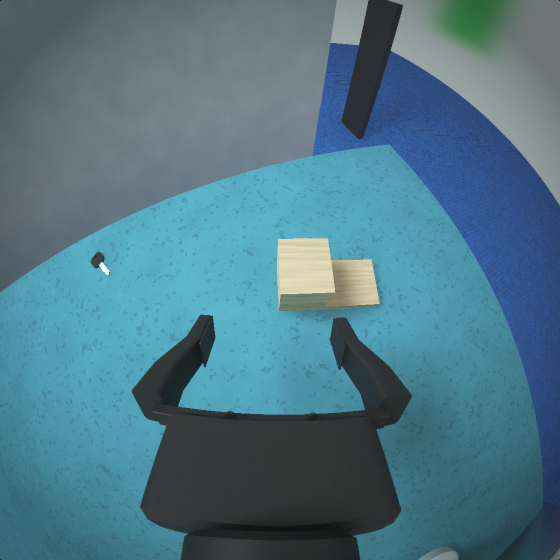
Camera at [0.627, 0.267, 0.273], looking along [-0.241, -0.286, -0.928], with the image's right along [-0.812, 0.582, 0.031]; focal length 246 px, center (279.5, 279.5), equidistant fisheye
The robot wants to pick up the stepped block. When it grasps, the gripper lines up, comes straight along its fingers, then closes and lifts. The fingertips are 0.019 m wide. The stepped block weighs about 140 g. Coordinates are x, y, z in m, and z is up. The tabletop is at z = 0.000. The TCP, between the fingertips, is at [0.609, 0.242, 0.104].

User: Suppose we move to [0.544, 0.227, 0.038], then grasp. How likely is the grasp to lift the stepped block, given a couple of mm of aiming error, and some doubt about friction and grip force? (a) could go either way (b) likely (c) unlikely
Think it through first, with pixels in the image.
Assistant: Open fingertips: [275, 291] and [354, 293]
Their height above the table: 0.038 m
Way in: clear.
The fingers overlap it by 0.024 m from their tips.
Width at the pads: 0.051 m
Once gripped, the pads press on it head-on.
Weight: about 140 g
Center of mass: [312, 278]
The pads can hold that.
Answer: b

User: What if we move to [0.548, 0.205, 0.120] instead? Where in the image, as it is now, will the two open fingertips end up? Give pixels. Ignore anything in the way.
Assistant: [255, 234] and [364, 239]

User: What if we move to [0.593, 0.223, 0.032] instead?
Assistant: [233, 316] and [315, 318]
